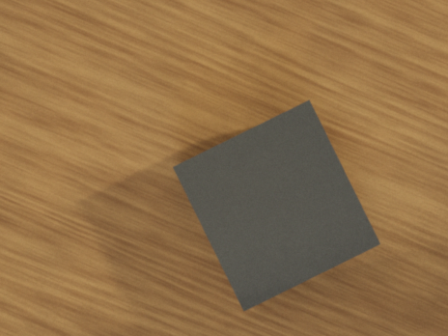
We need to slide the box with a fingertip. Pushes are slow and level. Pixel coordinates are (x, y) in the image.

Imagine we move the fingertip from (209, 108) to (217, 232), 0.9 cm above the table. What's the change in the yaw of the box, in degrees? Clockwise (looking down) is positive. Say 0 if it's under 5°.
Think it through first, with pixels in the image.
In the image, it goes mostly down.
The center of mass is at (275, 206).
The push's line passes left of the center of mass.
Pushing down, left of the center of mass, turns it counterclockwise.
Answer: -42
